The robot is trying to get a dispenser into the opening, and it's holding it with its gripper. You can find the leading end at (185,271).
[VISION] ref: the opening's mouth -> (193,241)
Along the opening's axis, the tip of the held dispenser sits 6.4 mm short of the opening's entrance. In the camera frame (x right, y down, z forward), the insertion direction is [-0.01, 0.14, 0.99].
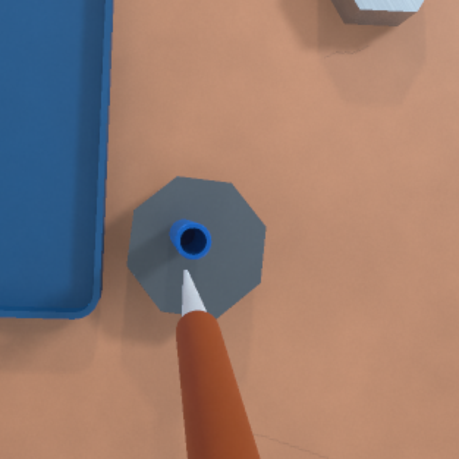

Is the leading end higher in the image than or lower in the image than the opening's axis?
lower

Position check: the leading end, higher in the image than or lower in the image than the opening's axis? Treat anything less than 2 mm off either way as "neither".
lower

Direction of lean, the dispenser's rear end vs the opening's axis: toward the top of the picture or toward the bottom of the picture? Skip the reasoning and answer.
down
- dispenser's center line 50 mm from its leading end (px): (197,331)
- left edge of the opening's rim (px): (180,241)
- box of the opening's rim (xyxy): [180, 227, 206, 254]
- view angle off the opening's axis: 5 degrees
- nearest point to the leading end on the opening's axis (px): (194,242)
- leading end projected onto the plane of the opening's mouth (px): (184,269)
